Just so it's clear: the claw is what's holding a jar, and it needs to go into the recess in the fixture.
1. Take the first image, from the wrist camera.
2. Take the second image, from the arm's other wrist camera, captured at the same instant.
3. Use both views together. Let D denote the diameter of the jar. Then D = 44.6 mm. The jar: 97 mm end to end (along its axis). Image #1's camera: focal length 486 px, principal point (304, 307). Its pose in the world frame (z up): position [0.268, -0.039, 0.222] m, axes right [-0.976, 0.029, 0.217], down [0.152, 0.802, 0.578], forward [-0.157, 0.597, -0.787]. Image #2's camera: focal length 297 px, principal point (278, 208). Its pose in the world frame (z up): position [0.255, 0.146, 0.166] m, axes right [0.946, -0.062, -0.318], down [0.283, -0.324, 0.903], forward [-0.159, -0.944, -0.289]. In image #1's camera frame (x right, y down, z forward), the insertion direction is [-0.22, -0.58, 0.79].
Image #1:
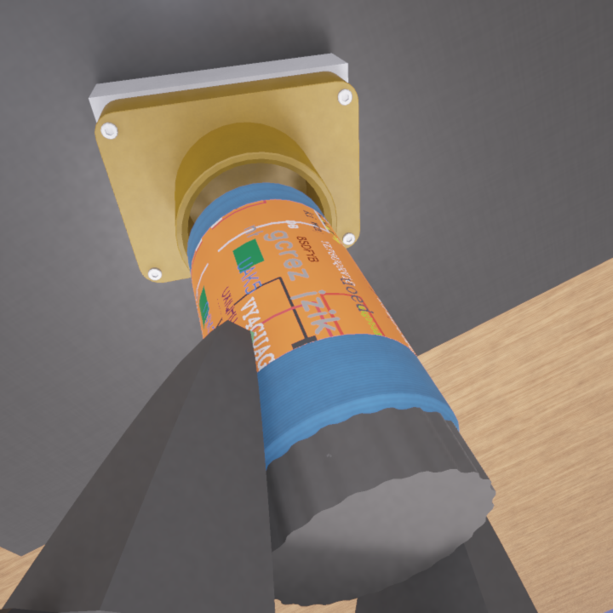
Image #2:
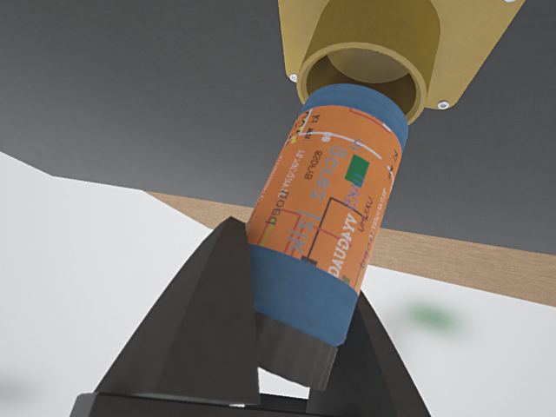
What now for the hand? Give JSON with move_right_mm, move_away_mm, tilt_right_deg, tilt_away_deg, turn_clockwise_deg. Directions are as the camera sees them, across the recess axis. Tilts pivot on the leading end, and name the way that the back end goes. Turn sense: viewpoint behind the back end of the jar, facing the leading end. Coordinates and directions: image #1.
{"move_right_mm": 1.4, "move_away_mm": 1.8, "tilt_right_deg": -3, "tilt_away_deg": -4, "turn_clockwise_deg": 0}
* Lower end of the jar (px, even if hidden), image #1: (258, 246)
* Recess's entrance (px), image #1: (259, 233)
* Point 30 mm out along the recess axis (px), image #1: (274, 281)
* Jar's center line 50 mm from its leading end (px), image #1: (303, 355)
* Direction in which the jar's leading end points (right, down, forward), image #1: [-0.29, -0.62, 0.73]
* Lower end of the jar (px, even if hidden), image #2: (353, 123)
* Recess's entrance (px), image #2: (356, 98)
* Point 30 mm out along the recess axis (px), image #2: (338, 157)
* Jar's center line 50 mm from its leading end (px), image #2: (312, 226)
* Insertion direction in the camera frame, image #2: [0.32, -0.90, 0.29]
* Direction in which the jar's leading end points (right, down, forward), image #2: [0.39, -0.86, 0.34]
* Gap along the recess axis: 11.4 mm
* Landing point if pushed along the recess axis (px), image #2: (359, 101)
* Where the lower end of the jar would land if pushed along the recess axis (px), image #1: (253, 229)
